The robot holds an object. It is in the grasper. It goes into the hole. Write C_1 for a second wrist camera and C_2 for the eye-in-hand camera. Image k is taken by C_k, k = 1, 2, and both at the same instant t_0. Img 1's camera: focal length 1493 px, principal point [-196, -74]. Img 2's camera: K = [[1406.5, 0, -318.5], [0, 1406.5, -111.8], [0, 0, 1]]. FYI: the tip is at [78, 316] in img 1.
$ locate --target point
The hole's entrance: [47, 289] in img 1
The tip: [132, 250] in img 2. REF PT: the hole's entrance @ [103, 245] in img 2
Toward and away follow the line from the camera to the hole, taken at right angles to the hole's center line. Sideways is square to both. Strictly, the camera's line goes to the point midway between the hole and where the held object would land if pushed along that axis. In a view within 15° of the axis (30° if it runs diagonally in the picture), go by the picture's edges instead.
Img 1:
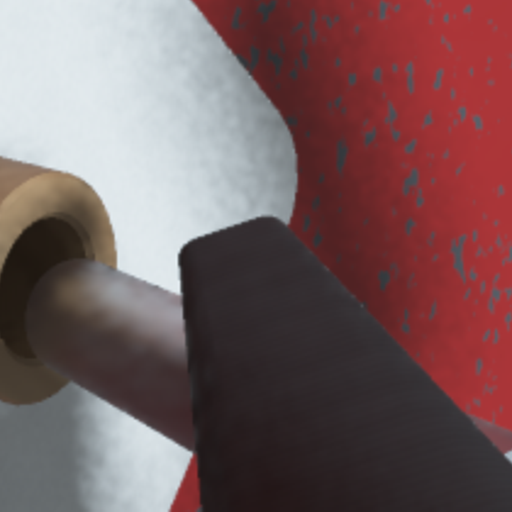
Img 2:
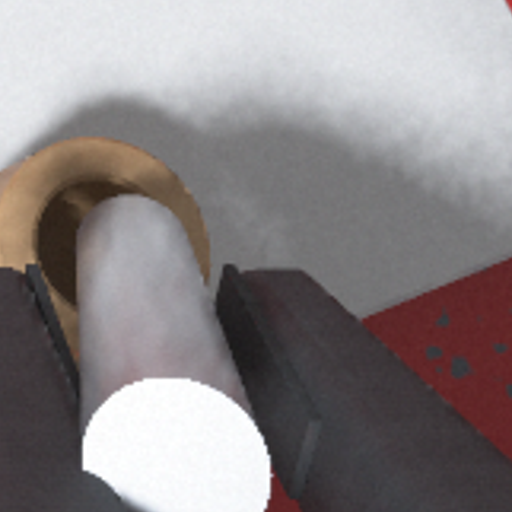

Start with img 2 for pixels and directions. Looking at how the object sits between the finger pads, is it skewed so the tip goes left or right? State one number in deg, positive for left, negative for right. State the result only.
-17
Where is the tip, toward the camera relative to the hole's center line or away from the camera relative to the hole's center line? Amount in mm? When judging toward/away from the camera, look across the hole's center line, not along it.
away, 1 mm
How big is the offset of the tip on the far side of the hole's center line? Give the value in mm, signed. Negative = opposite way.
1
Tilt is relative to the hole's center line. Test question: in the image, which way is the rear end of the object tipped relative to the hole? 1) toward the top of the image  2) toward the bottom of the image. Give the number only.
2
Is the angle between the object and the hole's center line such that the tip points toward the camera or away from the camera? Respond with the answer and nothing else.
away
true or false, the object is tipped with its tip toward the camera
false
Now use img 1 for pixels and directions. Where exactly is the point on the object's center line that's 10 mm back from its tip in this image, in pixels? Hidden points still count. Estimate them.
[142, 348]
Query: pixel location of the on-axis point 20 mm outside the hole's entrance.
[266, 359]
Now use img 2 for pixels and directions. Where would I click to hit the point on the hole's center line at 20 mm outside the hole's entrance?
[189, 225]
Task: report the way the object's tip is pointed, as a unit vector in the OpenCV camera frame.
[0.26, 0.01, 0.96]
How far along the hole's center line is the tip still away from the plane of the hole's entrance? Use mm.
3 mm
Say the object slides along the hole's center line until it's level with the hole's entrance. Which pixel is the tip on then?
[120, 252]
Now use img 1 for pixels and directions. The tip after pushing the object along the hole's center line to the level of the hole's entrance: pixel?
[48, 307]
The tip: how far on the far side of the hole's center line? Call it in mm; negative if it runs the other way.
1
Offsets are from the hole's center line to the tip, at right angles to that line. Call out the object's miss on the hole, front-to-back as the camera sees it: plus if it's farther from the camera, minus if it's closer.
+1 mm
